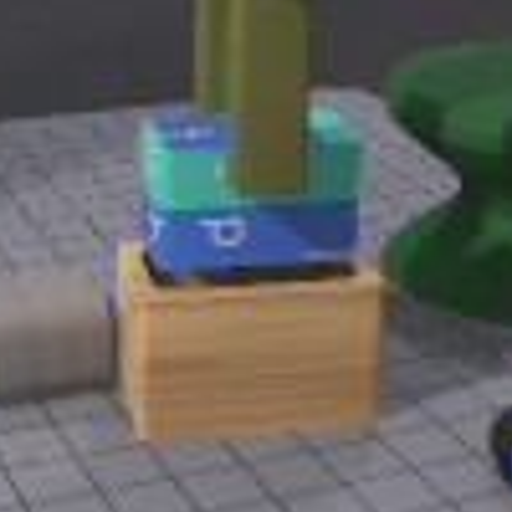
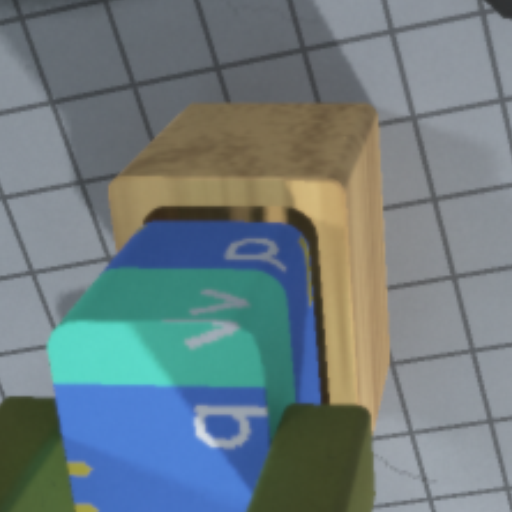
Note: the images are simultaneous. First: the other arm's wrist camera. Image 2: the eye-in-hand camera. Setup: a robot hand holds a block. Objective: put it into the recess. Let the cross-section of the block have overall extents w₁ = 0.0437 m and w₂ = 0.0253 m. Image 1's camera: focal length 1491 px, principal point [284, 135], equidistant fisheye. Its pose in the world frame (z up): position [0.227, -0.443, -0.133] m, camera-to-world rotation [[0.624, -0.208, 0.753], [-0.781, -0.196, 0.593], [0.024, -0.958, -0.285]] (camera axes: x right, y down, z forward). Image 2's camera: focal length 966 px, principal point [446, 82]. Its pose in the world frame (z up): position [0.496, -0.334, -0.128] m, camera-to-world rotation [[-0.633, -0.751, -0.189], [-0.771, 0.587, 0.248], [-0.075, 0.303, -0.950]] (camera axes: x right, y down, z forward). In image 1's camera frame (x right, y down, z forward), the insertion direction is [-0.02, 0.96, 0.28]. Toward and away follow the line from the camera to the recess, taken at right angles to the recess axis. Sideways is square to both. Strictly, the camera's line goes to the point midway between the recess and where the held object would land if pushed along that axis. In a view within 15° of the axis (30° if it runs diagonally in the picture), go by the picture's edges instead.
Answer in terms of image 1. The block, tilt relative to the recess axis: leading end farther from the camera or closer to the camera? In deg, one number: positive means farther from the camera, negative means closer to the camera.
0
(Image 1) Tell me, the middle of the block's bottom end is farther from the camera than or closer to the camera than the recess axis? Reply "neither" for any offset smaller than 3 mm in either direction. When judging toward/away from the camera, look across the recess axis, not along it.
neither
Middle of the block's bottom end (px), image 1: [247, 244]
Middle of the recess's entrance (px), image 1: [247, 262]
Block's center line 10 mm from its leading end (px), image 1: [248, 201]
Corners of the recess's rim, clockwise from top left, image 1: [137, 247], [330, 235], [362, 277], [155, 291]
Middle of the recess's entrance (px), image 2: [239, 342]
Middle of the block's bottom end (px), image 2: [232, 358]
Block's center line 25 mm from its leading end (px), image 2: [173, 477]
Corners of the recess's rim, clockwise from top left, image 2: [137, 205], [315, 206], [334, 469], [171, 464]
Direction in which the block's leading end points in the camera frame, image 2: [0.07, -0.30, 0.95]
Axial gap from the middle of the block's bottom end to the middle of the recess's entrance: 4.0 mm
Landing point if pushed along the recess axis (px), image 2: [239, 342]
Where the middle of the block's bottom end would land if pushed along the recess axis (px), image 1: [247, 262]
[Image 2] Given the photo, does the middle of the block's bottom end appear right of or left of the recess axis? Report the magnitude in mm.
0.0 mm
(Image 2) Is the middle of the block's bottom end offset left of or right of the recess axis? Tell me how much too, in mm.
0.0 mm
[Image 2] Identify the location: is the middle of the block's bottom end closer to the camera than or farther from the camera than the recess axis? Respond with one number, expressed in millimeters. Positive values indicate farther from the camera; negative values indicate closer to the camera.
0.0
